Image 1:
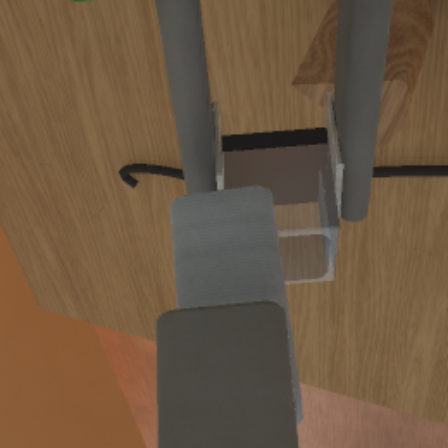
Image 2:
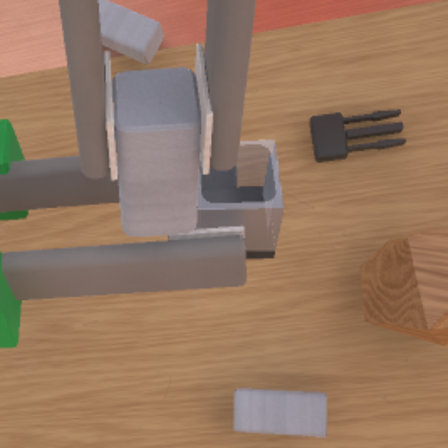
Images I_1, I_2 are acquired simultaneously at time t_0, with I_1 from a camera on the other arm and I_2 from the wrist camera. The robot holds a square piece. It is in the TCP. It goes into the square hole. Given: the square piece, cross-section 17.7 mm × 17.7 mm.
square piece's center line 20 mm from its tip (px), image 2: [156, 153]
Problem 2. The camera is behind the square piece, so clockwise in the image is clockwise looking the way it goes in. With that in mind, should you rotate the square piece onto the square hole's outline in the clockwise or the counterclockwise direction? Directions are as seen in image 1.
Rotate it in the clockwise direction.
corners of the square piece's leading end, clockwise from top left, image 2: [122, 184], [187, 179], [194, 232], [125, 236]
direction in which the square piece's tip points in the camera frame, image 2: [0.08, 0.60, 0.79]
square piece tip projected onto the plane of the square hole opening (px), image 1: [223, 209]
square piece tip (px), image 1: [224, 215]
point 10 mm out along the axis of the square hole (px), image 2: [239, 147]
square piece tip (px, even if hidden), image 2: [157, 207]
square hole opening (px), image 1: [284, 260]
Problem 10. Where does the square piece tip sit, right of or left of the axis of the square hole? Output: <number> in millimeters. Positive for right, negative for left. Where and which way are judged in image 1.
-10.5
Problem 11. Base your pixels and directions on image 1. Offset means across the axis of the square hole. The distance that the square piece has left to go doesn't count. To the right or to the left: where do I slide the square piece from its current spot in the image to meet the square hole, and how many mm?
To the right, 10.5 mm
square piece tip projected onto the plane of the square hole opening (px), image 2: [157, 210]
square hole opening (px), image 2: [236, 173]
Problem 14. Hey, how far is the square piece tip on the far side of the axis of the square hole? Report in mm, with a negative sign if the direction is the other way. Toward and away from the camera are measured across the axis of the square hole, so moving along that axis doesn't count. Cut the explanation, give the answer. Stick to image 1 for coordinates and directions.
-19.9
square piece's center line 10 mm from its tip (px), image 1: [229, 264]
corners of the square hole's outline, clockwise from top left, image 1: [236, 240], [331, 233], [327, 278], [241, 284]
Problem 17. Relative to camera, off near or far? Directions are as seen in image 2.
Near
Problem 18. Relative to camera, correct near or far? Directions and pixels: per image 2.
Far
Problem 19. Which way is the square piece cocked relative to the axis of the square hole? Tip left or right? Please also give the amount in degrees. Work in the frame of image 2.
0.3° right
